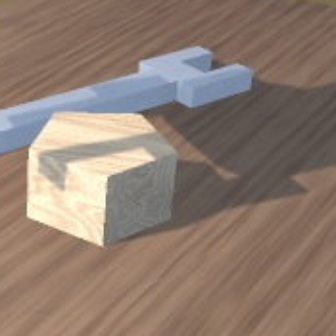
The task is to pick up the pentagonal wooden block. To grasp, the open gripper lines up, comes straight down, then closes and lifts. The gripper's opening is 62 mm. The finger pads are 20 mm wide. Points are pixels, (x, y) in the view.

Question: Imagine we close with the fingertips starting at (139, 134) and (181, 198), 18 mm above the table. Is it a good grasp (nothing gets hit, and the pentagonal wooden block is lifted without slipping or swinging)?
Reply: Yes
